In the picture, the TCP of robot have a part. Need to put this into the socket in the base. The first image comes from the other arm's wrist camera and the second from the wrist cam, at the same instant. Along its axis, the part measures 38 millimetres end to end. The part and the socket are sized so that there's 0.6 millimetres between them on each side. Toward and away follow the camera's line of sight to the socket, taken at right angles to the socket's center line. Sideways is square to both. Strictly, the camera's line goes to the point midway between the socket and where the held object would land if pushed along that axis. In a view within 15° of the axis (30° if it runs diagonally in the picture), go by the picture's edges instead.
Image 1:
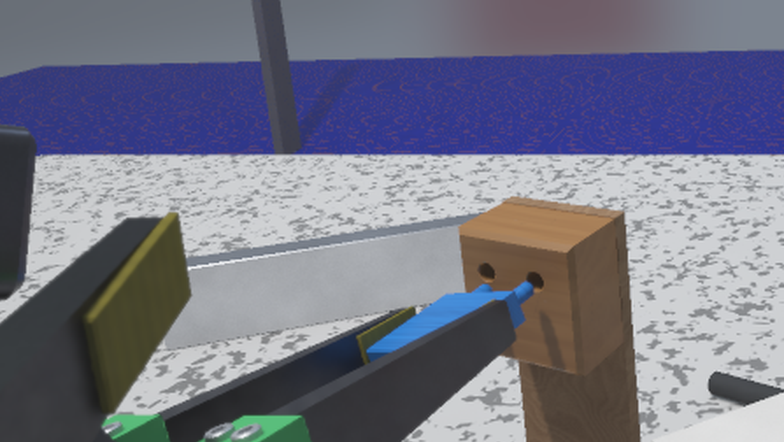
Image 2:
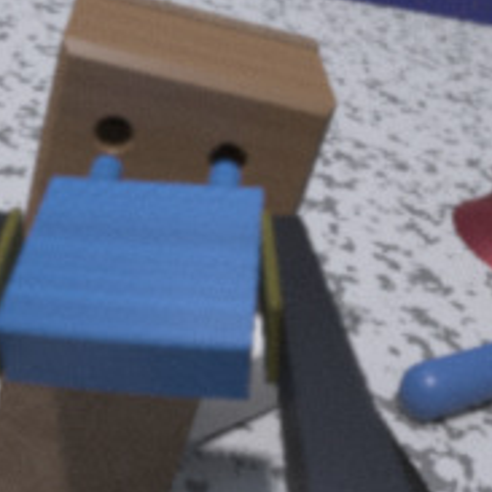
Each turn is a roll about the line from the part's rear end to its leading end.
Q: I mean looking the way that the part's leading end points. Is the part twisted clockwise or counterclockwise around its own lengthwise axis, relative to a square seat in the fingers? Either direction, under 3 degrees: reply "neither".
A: neither

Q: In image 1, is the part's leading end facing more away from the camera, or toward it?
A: Away
